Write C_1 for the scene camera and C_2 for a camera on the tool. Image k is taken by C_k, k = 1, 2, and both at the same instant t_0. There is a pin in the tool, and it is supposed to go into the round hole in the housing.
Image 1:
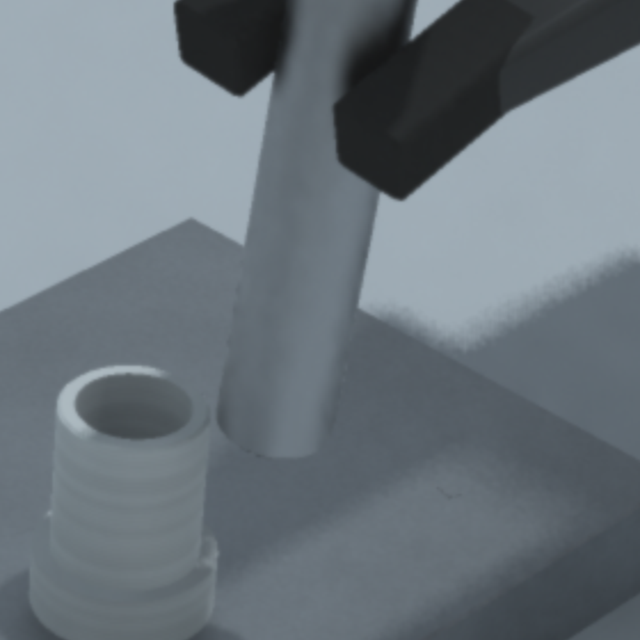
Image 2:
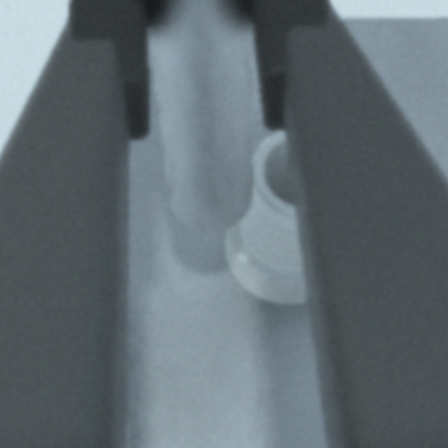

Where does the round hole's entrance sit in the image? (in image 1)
(133, 405)

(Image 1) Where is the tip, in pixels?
(273, 428)

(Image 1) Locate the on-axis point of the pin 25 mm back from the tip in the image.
(307, 241)

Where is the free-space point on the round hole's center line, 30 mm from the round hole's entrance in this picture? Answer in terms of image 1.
(149, 169)

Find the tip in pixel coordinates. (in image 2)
(211, 197)

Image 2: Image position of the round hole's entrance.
(304, 172)

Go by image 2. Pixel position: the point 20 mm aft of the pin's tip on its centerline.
(206, 126)

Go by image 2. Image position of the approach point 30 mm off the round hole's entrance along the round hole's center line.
(331, 62)

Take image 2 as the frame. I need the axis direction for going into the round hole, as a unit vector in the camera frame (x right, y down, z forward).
[-0.09, 0.61, 0.79]

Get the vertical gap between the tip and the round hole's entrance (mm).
2

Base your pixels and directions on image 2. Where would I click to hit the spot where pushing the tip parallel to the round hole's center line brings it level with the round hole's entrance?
(210, 205)

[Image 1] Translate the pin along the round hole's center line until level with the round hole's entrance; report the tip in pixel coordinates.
(271, 446)

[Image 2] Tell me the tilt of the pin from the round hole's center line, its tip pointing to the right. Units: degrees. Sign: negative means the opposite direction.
+5.9

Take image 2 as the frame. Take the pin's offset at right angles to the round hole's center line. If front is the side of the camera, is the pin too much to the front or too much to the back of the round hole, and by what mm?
Too much to the front, 9 mm.

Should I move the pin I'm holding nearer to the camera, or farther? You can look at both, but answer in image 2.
I should move it farther.

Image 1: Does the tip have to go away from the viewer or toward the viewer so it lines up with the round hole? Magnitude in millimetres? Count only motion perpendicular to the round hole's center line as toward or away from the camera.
6 mm away

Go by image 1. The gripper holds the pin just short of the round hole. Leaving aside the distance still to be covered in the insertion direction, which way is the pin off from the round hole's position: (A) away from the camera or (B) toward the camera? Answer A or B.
B
